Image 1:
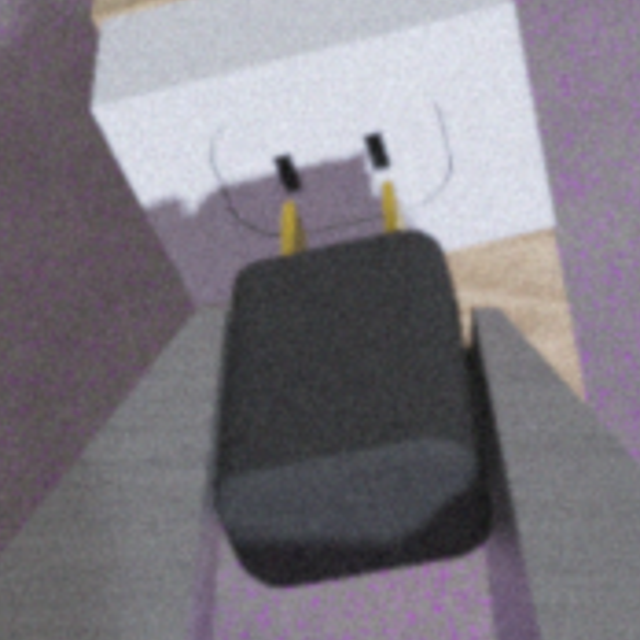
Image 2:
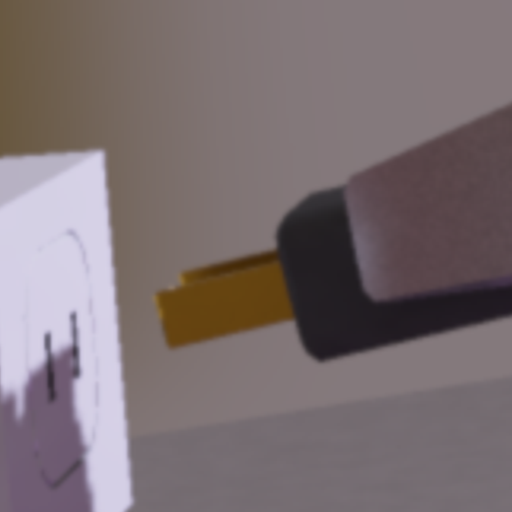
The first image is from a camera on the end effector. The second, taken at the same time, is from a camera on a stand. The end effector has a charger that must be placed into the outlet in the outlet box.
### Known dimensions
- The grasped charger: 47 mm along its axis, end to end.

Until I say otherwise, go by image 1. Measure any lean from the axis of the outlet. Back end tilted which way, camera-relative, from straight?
Toward the camera.
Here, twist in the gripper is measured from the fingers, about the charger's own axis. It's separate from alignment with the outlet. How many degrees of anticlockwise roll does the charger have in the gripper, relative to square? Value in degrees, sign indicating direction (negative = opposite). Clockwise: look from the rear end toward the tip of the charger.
15.6
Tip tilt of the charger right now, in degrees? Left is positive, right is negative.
-3.2°
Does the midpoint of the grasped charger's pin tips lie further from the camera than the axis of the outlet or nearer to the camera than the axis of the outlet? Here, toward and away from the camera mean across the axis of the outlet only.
nearer
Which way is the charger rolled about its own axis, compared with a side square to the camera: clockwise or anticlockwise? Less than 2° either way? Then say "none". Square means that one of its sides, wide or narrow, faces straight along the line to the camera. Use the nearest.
anticlockwise
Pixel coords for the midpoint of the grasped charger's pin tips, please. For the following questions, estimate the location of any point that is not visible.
[343, 208]
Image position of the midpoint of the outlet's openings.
[332, 162]
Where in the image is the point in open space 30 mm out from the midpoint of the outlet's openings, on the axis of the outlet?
[353, 343]
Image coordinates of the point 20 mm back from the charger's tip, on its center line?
[347, 319]
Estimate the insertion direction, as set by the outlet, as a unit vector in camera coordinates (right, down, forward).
[-0.07, -0.63, 0.78]
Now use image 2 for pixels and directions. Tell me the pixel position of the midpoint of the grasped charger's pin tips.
[173, 310]
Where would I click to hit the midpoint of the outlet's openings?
[63, 356]
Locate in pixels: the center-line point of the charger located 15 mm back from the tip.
[302, 278]
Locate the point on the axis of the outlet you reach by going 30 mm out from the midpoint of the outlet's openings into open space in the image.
[329, 337]
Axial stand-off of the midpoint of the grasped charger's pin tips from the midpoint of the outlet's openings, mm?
12.6 mm
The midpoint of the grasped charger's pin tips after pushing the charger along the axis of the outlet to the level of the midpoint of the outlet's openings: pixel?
[62, 317]
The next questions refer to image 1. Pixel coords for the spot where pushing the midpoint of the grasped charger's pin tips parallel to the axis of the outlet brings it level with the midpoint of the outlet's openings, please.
[335, 140]
